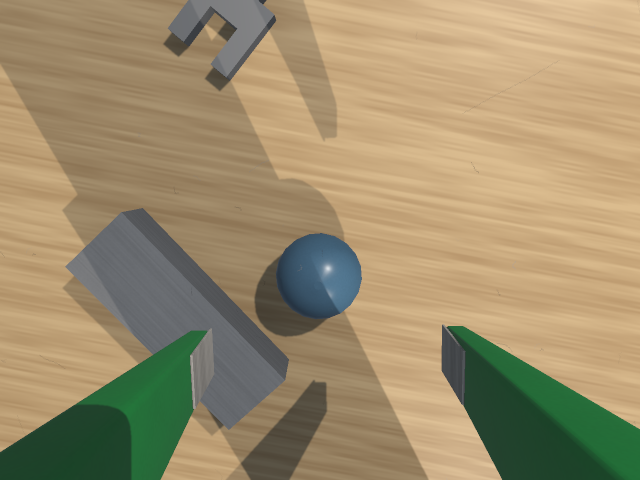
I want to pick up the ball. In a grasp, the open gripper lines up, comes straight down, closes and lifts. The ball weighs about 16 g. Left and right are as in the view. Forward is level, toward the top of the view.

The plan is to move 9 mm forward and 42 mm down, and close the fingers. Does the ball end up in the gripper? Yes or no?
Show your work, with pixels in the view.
Open fingertips: (237, 290) and (417, 286)
Their height above the table: 39 mm
Way in: clear.
Between the pads: nothing. They close 2 mm short of it.
Answer: No
